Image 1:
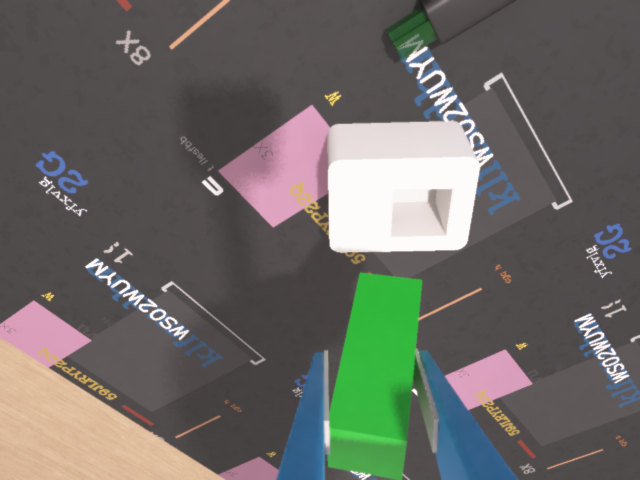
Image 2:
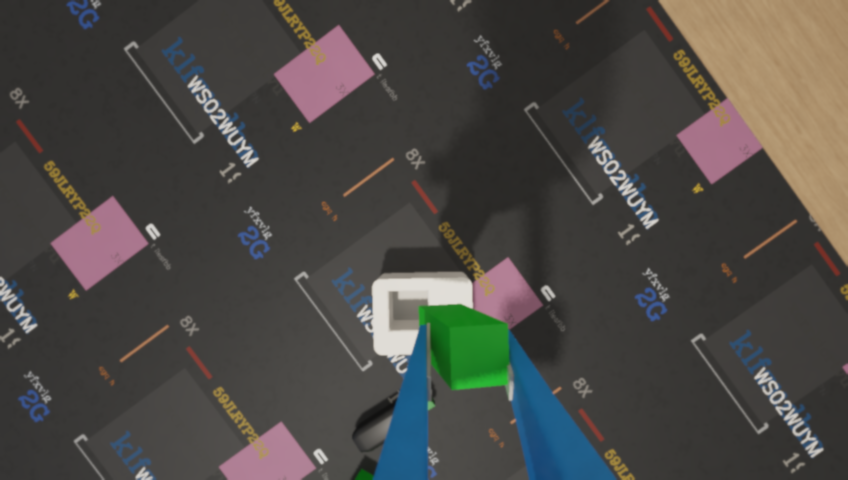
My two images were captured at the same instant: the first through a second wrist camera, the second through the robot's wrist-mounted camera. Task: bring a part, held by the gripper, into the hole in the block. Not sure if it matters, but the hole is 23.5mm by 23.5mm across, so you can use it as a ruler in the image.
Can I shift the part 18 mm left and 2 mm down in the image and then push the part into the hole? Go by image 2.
Not yet. Swing the part's tail end 12° left and 4° down in the image, pivoting on its tip. Then make that move, and slide it straight in.
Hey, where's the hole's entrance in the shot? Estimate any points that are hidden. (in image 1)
[420, 214]
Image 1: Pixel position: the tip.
[389, 297]
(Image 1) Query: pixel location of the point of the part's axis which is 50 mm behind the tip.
[369, 427]
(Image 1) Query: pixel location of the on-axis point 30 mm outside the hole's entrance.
[432, 260]
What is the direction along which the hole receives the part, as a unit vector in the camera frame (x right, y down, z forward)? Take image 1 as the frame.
[0.00, -0.60, 0.80]
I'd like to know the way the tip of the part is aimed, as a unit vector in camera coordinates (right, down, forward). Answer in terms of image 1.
[0.20, -0.64, 0.74]
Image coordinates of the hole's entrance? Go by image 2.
[408, 310]
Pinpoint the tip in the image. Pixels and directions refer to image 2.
[440, 326]
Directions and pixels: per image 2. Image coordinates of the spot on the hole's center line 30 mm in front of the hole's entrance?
[405, 322]
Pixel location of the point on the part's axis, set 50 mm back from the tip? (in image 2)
[472, 350]
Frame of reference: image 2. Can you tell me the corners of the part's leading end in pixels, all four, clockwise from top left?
[418, 305], [460, 303], [462, 346], [419, 349]
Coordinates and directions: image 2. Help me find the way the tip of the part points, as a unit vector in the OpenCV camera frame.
[-0.19, 0.03, 0.98]
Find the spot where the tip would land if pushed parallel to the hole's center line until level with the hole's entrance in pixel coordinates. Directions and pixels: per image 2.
[438, 307]
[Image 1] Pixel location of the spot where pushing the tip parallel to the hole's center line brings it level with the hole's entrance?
[377, 218]
